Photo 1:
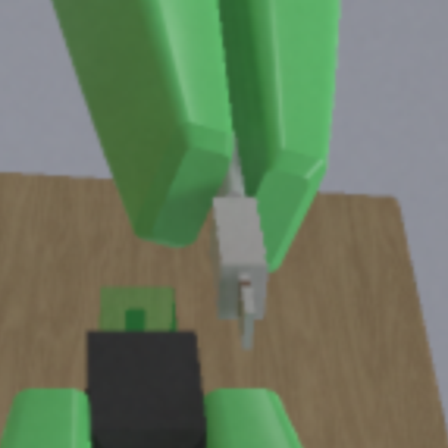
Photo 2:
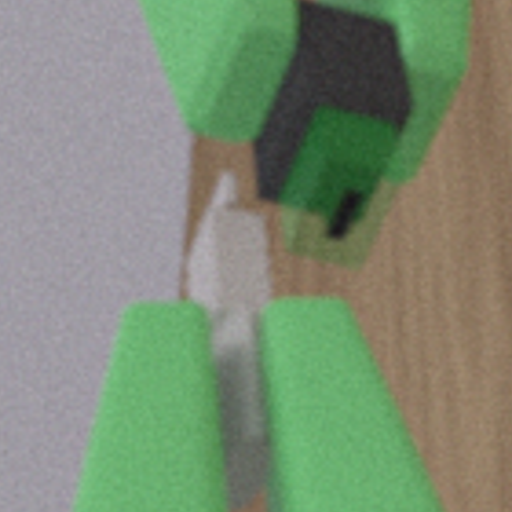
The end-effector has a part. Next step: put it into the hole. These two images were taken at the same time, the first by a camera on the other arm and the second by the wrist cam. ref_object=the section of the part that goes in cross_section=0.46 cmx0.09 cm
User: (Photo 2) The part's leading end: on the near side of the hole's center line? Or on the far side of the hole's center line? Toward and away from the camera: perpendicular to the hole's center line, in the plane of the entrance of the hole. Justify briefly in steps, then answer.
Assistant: Photo 2: tip at (220, 193), hole at (344, 214)
Photo 1: tip at (248, 331), hole at (135, 331)
Let g be the gap along the axis, d the offset away from photo 2's camera, and s the offset to the right in photo 2
s ≈ -10.2 mm
In photo 2 it looks -3.3 mm out along the axis: 0.61 g + 0.79 d + 0.03 s = -3.3
In photo 1 it looks -0.7 mm out along the axis: 0.6 g - 0.69 d + 0.4 s = -0.7
Solving: g = 0.7 mm, d = -4.3 mm
Answer: near side

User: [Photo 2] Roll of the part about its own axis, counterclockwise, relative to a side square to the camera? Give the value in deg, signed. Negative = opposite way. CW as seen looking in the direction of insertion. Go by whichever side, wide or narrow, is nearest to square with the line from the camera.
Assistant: -22

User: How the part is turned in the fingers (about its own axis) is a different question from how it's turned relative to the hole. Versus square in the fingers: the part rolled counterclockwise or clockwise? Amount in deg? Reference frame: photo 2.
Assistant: clockwise, 17°

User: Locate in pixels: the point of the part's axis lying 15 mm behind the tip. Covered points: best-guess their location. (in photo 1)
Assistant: (235, 244)

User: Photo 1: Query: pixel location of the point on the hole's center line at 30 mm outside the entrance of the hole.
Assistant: (123, 166)

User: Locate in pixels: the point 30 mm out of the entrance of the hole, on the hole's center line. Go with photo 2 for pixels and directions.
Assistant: (383, 462)

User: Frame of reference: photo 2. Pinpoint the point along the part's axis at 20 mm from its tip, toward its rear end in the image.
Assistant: (233, 350)

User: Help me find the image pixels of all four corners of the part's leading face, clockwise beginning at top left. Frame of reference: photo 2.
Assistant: (223, 170), (234, 173), (217, 215), (207, 213)

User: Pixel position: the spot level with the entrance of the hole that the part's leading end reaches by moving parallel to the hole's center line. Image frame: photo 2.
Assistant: (220, 189)

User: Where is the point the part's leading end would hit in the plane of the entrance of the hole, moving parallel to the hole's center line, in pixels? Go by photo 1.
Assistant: (249, 335)
